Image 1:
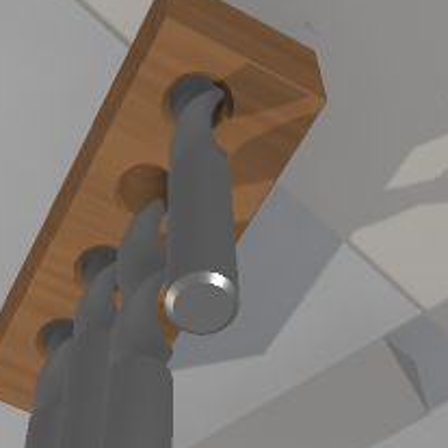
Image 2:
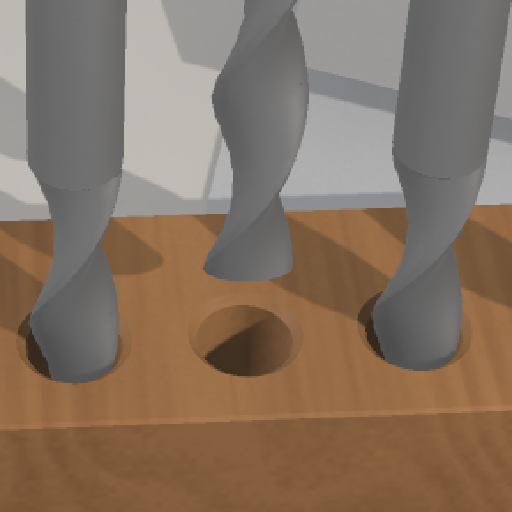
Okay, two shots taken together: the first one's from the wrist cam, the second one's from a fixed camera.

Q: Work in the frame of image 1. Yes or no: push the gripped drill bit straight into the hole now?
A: Yes. It's lined up and straight, so slide it straight in.
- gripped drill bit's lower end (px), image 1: [147, 220]
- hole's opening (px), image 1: [148, 195]
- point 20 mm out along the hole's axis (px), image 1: [146, 244]
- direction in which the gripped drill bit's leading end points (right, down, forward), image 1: [0.04, -0.66, 0.75]
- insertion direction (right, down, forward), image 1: [0.04, -0.66, 0.75]
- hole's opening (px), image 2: [245, 334]
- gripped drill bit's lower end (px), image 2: [247, 266]
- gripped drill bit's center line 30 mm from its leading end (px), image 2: [262, 68]
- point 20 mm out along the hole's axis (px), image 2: [254, 211]
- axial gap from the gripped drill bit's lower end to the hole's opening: 11.4 mm
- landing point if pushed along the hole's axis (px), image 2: [242, 334]
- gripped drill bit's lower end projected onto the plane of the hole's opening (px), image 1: [148, 193]
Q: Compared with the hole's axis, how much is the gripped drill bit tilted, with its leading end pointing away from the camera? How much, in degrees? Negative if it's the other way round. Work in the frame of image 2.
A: 0
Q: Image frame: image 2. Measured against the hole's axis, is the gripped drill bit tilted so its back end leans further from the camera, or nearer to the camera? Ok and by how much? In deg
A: 0°
